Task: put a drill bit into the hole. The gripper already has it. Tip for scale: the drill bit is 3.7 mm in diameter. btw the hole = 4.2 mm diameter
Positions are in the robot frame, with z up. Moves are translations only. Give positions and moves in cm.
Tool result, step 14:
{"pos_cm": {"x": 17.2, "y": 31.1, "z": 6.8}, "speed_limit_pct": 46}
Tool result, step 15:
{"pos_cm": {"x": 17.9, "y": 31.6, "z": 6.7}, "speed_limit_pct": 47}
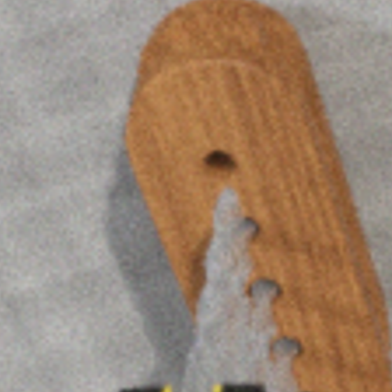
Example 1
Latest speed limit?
47%
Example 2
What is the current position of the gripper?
{"x": 17.9, "y": 31.6, "z": 6.7}
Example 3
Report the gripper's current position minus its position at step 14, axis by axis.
{"x": 0.7, "y": 0.5, "z": -0.1}
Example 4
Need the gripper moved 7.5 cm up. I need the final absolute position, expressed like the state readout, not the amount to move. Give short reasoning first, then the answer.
Now at {"x": 17.9, "y": 31.6, "z": 6.7}
Move by {"x": 0.0, "y": 0.0, "z": 7.5}
x: 17.9 + 0.0 = 17.9
y: 31.6 + 0.0 = 31.6
z: 6.7 + 7.5 = 14.2
=> {"x": 17.9, "y": 31.6, "z": 14.2}
